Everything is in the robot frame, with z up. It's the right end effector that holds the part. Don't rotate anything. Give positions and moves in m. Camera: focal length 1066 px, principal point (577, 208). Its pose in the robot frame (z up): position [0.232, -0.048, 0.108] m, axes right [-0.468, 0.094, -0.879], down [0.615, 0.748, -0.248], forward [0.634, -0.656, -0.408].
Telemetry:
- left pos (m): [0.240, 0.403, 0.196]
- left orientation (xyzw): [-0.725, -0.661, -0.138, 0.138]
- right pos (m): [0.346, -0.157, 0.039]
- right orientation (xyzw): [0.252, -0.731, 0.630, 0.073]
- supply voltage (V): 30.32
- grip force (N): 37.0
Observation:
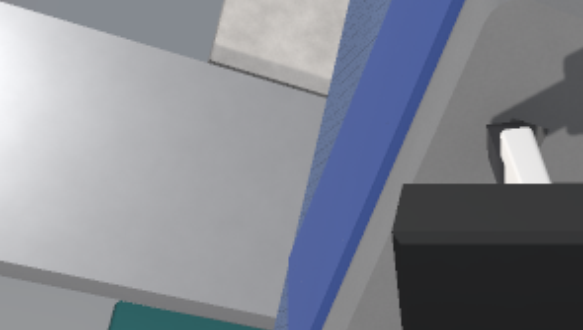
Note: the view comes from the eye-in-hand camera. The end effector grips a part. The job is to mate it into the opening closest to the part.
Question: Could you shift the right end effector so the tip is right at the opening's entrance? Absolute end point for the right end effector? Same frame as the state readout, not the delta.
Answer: [0.346, -0.157, 0.035]

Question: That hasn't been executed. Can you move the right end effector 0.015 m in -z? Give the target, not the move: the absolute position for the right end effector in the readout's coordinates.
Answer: [0.346, -0.157, 0.024]
